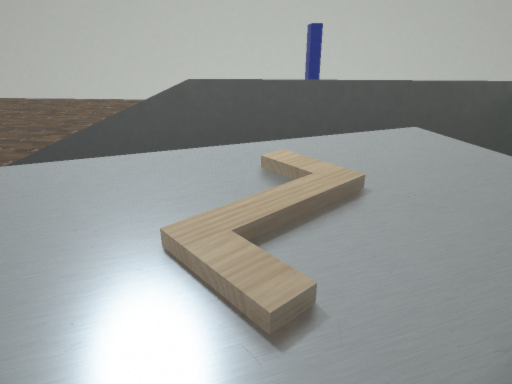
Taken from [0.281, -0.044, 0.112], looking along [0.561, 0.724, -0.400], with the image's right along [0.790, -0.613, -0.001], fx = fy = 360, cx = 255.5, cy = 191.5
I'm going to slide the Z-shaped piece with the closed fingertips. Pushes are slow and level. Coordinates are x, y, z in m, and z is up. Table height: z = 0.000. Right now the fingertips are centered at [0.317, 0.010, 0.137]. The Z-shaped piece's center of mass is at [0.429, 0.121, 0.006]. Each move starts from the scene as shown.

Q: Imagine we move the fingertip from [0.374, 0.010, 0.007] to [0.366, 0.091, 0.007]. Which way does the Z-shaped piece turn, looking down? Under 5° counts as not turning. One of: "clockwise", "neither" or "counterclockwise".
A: clockwise

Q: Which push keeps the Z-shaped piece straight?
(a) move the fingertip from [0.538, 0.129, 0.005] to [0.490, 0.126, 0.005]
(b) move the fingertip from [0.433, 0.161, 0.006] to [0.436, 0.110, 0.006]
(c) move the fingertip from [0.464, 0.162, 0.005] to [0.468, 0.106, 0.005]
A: (a)

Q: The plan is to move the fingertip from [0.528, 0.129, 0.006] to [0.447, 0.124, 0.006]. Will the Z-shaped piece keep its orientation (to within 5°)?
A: Yes

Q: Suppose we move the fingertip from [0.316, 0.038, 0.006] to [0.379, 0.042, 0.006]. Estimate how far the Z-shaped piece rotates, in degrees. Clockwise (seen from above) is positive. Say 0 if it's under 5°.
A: -10

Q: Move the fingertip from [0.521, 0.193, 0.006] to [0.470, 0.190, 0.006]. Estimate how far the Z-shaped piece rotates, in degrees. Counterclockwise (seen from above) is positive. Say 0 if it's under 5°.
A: 12

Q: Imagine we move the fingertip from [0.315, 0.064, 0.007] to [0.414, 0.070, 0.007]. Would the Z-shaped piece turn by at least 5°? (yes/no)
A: yes

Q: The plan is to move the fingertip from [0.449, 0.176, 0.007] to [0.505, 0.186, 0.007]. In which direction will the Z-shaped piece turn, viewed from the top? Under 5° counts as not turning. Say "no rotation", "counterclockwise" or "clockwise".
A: clockwise

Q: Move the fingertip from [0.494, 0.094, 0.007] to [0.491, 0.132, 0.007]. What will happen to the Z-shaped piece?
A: It slides, and turns counterclockwise by about 10° (seen from above).

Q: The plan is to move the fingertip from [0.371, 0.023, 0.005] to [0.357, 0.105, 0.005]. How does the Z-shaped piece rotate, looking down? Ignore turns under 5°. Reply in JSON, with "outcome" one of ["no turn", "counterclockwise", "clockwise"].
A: {"outcome": "clockwise"}

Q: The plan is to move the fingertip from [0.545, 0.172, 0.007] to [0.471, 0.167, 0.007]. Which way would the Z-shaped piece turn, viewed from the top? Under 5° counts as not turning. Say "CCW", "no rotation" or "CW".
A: CCW
